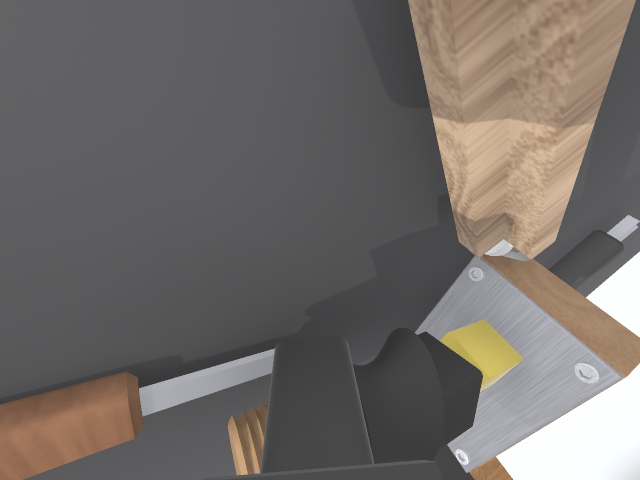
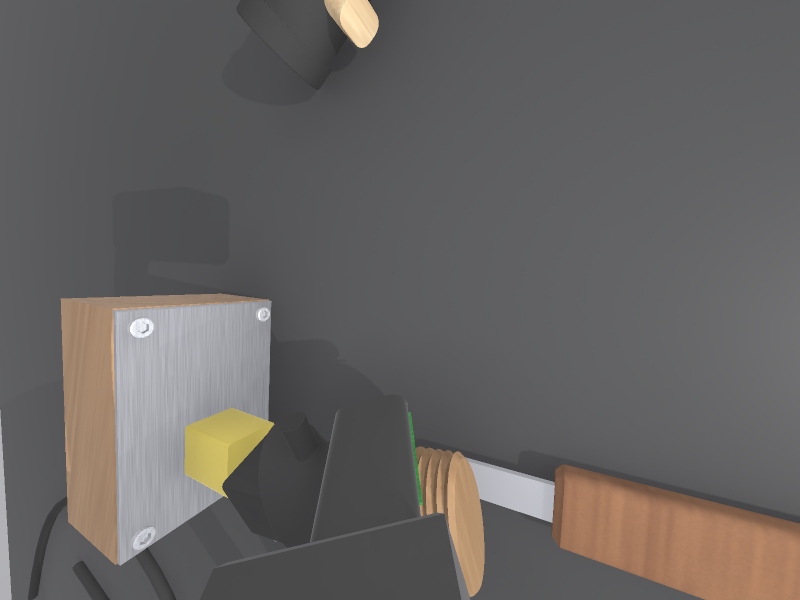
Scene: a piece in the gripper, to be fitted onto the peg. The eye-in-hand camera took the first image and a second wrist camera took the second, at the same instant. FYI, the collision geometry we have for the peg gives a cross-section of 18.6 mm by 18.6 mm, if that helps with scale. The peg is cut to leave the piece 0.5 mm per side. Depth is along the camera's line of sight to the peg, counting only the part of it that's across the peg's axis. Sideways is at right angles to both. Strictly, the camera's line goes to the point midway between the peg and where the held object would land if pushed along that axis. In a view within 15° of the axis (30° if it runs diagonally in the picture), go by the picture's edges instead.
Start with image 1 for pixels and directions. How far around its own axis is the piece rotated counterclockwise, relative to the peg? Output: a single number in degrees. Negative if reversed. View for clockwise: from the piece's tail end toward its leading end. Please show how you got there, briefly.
Across its leading end, its midline runs from [421, 355] to [478, 401]
Matched to the peg, that would run from [424, 347] to [473, 410]
So it's rolled about 22° counterclockwise
=> 22
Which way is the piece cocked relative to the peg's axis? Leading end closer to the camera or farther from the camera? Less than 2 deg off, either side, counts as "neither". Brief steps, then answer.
If it were straight, the piece would be seen about 42° from end-on
It's seen about 52° from end-on
Its tail end leans 52 - 42 = 10° farther from the camera, so its leading end points closer to the camera
=> Closer
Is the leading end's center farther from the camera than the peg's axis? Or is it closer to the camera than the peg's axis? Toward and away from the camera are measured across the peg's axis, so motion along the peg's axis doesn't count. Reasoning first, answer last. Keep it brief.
Image 1: leading end at [447, 376], peg at [453, 368]
Image 2: leading end at [264, 476], peg at [252, 457]
Let g be the gap along the axis, d the offset away from image 1's camera, and s the offset downward in image 1
s ≈ 1.5 mm
In image 1 it looks 3.2 mm out along the axis: 0.65 g + 0.76 d - 0.01 s = 3.2
In image 2 it looks 6.6 mm out along the axis: 0.75 g - 0.35 d - 0.56 s = 6.6
Solving: g = 8.5 mm, d = -3.0 mm
=> Closer
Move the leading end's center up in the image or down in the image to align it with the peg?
Up
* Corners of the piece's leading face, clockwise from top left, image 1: [424, 329], [484, 372], [472, 429], [418, 379]
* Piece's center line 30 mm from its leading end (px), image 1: [375, 416]
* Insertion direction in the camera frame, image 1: [0.84, -0.06, 0.54]
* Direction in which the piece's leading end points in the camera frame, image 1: [0.88, -0.19, 0.43]
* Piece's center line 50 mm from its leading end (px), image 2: [399, 508]
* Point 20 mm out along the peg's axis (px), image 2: [295, 477]
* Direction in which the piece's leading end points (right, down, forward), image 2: [-0.90, 0.09, 0.42]
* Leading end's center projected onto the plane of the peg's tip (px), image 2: [247, 468]
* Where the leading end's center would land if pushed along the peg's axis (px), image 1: [462, 369]
